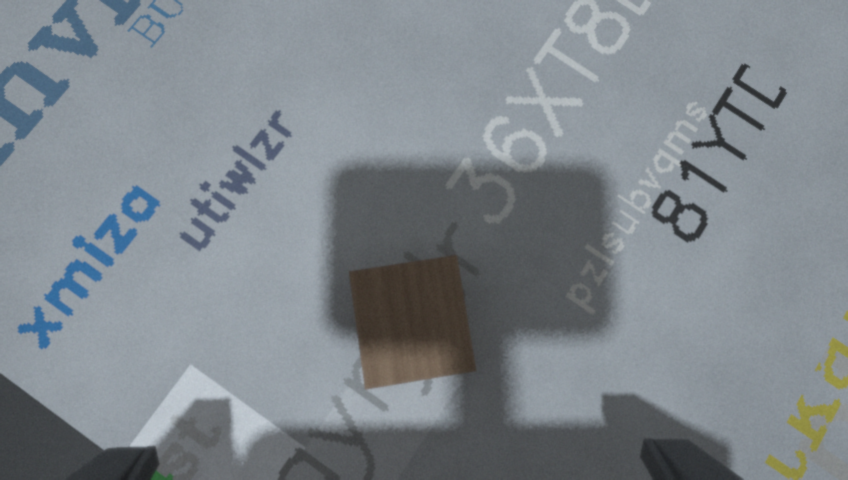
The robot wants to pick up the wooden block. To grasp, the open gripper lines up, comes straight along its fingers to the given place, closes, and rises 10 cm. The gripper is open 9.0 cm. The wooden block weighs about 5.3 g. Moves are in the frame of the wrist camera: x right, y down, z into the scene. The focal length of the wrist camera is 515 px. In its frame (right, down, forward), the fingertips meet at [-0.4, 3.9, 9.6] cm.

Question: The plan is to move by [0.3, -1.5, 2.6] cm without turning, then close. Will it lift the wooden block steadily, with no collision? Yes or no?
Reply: Yes

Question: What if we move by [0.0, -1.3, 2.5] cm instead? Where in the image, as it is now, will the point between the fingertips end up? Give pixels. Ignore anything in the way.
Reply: [408, 350]
